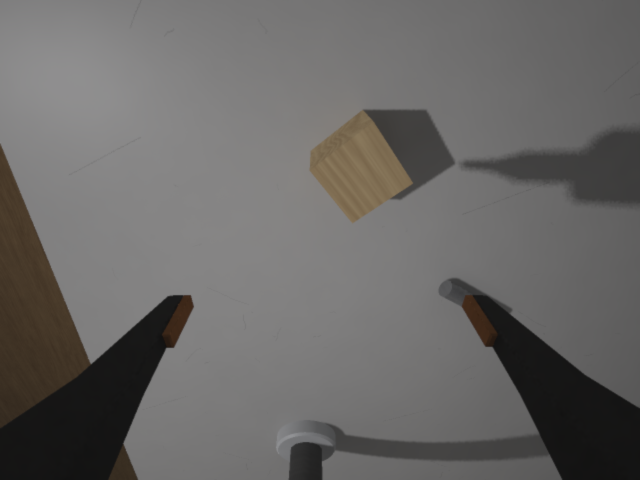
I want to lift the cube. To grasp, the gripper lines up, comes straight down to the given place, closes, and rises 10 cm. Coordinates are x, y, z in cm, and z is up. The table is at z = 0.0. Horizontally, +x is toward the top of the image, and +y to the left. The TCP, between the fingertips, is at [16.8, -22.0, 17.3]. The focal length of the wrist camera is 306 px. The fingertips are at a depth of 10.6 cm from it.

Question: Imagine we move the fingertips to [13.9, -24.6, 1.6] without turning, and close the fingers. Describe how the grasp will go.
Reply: It slips out of the fingers as they lift.

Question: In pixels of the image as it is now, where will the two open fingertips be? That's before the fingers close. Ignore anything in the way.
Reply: [296, 198] and [407, 198]

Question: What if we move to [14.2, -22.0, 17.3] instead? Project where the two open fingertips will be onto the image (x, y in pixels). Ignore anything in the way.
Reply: [207, 350] and [447, 350]

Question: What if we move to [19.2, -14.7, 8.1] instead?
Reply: [108, 155] and [276, 157]

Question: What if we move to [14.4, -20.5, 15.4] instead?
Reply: [185, 313] and [397, 313]

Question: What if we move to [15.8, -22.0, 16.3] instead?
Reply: [207, 303] and [445, 302]
